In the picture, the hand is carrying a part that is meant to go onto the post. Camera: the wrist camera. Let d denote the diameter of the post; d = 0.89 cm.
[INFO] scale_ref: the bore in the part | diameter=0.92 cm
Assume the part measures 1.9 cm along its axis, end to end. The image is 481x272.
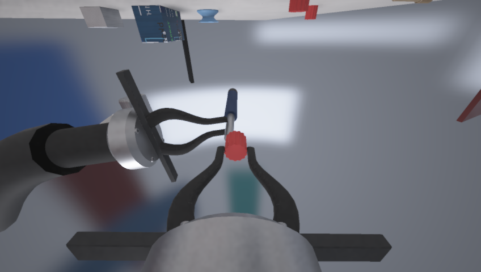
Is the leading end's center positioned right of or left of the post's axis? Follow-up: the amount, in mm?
right, 6.5 mm

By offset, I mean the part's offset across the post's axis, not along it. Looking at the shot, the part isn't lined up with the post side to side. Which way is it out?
Right

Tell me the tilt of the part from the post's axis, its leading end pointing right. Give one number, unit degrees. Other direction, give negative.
-0.4
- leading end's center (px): (236, 138)
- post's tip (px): (228, 138)
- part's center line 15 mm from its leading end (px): (235, 149)
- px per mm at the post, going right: 1.1
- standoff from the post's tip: 0.9 mm
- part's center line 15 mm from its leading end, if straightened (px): (235, 148)
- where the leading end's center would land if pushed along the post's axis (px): (236, 138)
